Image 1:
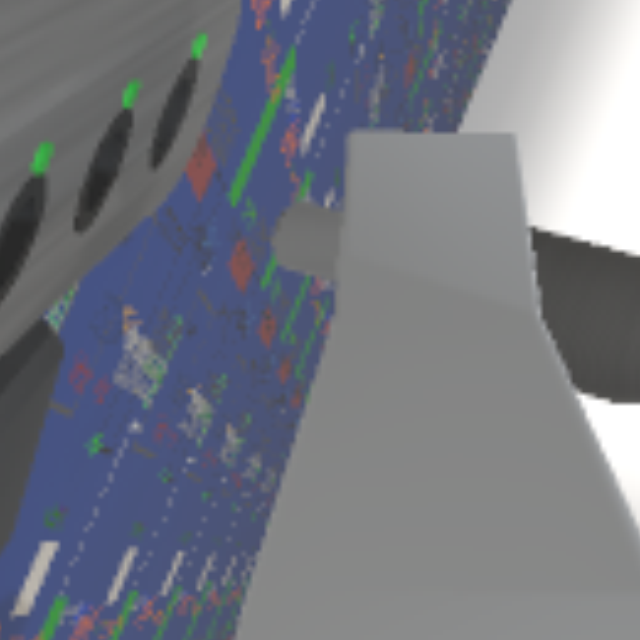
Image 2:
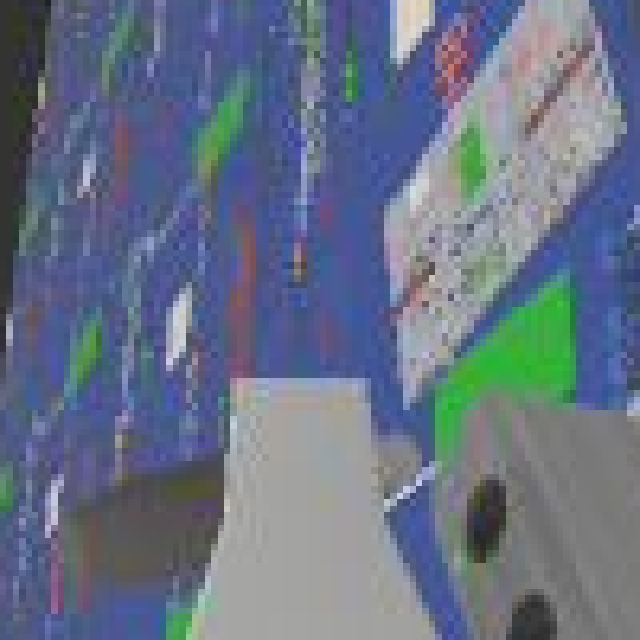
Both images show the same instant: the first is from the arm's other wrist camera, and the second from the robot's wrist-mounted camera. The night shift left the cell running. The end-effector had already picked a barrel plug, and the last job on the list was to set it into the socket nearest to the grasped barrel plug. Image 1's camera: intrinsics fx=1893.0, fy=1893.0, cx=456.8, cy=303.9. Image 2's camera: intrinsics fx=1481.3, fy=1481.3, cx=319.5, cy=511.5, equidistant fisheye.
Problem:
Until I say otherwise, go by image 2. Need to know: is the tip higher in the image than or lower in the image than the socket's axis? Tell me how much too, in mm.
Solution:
Higher, 5.0 mm

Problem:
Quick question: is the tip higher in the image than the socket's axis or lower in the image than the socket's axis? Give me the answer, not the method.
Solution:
Higher

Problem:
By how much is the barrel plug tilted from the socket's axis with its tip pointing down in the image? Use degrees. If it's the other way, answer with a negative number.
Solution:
-22

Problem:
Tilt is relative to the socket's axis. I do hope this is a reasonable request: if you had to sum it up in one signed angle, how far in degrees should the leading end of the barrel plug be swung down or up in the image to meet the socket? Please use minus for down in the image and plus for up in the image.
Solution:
-22°

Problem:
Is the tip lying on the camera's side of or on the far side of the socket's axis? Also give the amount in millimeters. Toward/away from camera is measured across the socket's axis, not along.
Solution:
Camera's side, 3.0 mm

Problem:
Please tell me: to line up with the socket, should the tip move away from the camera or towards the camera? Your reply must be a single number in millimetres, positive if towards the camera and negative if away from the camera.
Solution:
-3.0

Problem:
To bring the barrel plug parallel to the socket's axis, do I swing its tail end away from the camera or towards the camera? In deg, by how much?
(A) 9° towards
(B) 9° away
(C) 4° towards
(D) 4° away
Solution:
B
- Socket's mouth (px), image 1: [173, 113]
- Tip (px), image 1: [285, 231]
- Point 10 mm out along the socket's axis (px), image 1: [293, 162]
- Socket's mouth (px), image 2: [485, 521]
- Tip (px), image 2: [411, 457]
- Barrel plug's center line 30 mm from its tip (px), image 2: [140, 530]
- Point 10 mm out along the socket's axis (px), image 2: [400, 505]
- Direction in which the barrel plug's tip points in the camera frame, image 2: [0.86, -0.24, 0.45]
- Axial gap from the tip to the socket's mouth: 11.1 mm
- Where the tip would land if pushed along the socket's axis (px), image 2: [506, 476]
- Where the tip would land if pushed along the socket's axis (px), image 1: [153, 179]
